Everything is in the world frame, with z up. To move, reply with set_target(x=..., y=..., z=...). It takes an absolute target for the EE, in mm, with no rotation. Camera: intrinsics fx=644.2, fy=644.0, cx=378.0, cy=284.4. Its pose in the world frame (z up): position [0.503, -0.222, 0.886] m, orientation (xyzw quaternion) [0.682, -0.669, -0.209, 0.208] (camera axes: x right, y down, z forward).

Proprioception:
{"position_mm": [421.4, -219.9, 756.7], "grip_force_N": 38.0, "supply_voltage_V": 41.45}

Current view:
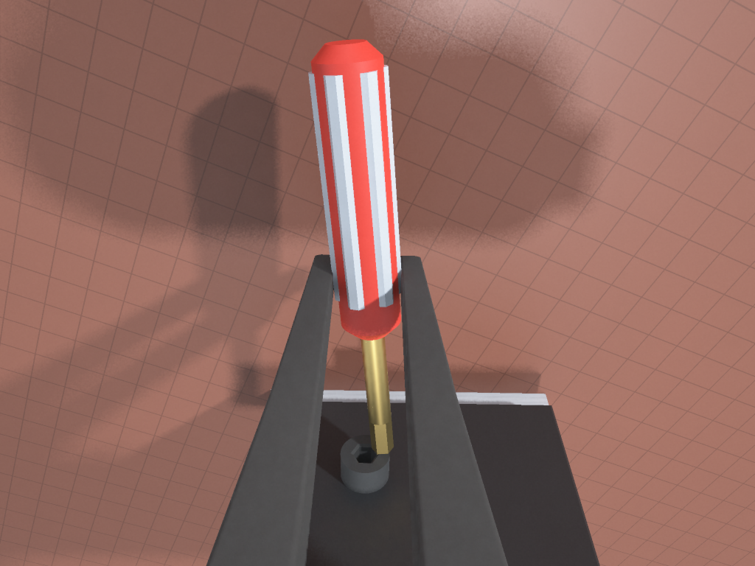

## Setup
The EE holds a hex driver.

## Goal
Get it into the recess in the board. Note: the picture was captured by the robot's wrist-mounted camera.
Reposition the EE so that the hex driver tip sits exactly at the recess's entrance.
set_target(x=420.8, y=-215.3, z=758.0)
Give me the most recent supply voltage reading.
41.45 V
